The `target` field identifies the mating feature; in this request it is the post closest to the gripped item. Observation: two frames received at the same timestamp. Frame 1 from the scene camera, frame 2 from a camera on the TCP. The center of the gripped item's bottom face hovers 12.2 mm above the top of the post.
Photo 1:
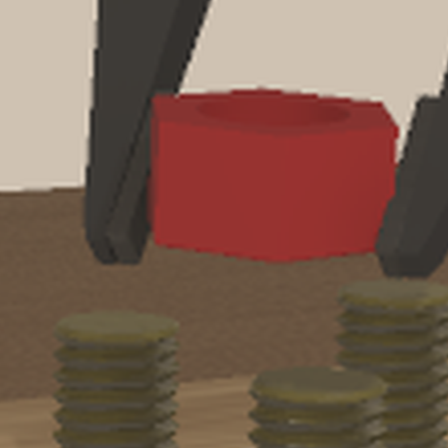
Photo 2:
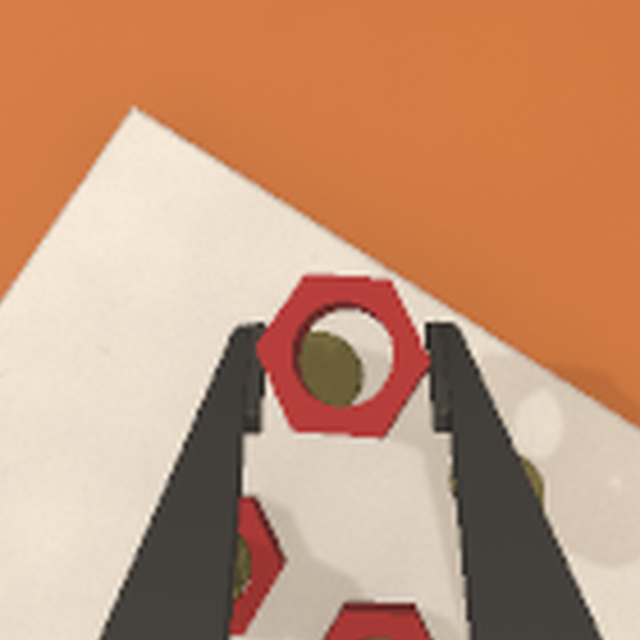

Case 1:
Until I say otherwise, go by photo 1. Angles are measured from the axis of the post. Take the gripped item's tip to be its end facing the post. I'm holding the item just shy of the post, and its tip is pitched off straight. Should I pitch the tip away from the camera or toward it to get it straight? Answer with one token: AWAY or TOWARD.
TOWARD
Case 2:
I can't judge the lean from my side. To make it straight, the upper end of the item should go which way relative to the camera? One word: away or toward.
away
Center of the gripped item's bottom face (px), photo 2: [347, 359]
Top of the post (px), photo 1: [319, 379]
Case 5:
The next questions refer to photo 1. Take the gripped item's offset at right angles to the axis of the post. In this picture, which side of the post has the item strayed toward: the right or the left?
It has strayed toward the left.
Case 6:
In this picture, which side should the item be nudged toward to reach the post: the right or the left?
It should be nudged toward the right.
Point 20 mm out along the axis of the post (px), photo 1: [327, 140]
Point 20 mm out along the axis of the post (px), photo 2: [311, 372]
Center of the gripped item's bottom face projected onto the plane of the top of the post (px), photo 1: [262, 378]
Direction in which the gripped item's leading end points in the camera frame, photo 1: [-0.02, 0.94, 0.35]
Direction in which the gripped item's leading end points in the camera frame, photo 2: [0.08, 0.32, 0.95]
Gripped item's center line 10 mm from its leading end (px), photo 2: [342, 353]
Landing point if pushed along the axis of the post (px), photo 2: [350, 361]
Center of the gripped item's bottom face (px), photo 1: [266, 234]
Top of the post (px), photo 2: [319, 373]
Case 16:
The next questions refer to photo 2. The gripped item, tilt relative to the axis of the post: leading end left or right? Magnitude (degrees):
Right, 3°
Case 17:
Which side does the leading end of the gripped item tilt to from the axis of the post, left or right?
Right
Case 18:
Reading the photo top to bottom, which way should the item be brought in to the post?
Toward the bottom
